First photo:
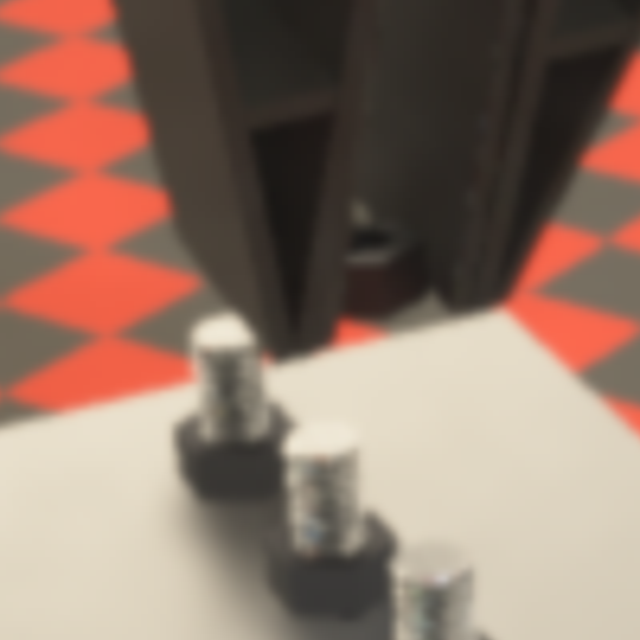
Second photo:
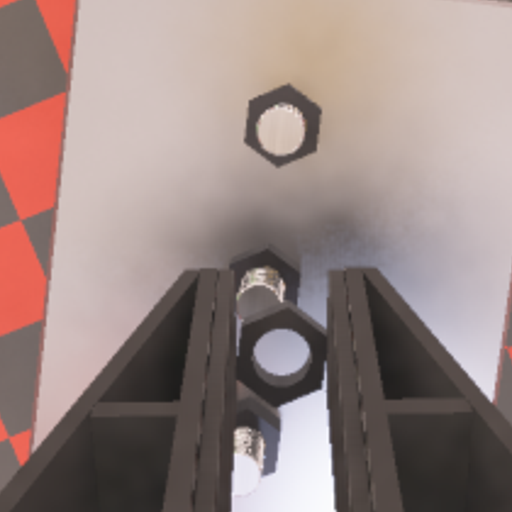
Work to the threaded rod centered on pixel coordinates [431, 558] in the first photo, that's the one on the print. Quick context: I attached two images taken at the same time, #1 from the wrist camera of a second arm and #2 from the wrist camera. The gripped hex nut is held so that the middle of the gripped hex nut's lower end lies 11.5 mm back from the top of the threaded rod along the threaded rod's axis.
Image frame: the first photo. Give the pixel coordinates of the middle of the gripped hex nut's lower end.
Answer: (358, 303)
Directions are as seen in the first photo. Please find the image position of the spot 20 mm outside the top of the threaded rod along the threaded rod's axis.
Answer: (415, 314)
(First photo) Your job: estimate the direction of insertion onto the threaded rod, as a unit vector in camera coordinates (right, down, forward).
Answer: [0.04, 0.86, 0.52]
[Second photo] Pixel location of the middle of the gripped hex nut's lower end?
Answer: (281, 347)
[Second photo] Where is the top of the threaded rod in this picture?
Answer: (238, 475)
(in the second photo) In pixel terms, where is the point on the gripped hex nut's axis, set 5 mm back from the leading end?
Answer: (281, 357)
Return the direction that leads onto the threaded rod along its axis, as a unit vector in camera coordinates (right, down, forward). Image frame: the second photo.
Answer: [0.02, -0.09, 1.00]
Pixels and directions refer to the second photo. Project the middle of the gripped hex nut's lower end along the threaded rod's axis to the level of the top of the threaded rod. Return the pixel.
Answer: (284, 320)
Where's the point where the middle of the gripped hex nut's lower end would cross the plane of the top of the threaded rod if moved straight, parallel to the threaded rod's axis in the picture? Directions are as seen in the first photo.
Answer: (368, 435)
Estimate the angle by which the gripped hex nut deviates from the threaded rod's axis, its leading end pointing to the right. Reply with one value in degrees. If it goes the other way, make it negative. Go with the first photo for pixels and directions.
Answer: 0
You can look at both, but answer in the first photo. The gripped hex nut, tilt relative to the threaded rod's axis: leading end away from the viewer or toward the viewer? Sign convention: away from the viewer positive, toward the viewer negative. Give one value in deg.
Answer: -5
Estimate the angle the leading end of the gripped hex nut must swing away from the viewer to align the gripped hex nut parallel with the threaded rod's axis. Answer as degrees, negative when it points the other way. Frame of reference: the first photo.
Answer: 5
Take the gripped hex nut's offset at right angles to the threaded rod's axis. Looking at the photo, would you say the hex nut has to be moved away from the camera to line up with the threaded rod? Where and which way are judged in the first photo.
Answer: No
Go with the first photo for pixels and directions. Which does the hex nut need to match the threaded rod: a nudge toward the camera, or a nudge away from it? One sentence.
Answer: It needs a nudge toward the camera.
